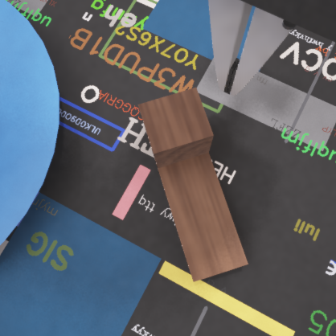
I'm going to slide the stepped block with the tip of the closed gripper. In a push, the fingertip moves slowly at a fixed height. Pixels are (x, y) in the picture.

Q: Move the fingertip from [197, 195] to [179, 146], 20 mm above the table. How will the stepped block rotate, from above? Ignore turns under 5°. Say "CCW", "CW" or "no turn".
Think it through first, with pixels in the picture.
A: In the picture, it goes mostly up.
The center of mass is at [186, 169].
The push's line passes through the center of mass.
Pushing up, through the center of mass, slides it with almost no turn.
Answer: no turn
